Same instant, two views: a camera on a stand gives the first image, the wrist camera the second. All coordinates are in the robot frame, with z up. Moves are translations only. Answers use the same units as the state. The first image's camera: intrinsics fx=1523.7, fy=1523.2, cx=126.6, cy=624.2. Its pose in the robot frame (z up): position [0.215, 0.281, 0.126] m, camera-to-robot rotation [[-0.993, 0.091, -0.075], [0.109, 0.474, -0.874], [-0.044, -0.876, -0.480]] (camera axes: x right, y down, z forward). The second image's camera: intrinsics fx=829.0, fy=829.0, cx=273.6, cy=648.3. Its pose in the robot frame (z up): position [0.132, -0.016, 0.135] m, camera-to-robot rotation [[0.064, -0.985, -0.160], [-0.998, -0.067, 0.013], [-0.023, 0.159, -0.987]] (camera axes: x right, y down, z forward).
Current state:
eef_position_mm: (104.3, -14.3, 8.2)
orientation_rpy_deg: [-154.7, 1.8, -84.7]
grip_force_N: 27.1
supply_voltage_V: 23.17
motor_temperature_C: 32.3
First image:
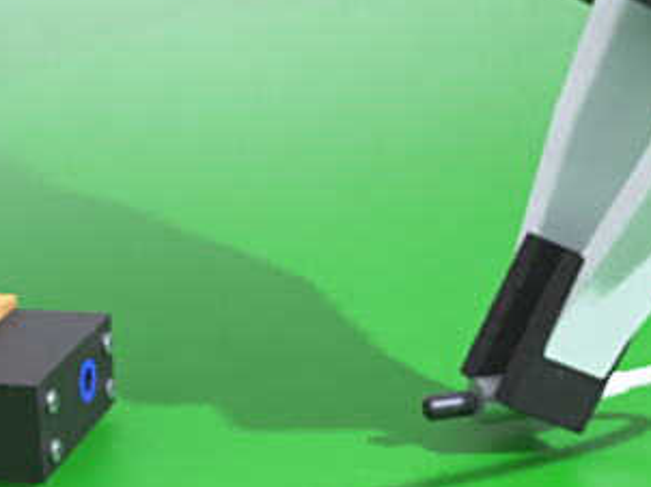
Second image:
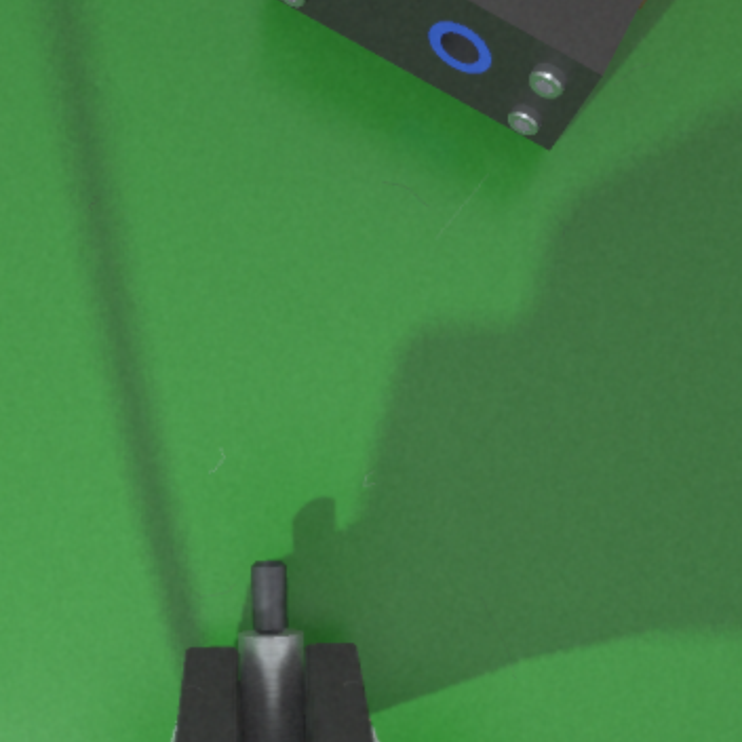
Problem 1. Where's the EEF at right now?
(104.3, -14.3, 8.2)
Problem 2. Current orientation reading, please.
[-154.7, 1.8, -84.7]
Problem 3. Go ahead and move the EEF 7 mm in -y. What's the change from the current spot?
(0.0, -7.0, 0.0)
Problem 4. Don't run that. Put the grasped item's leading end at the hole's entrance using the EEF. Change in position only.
(69.0, -21.1, 4.5)
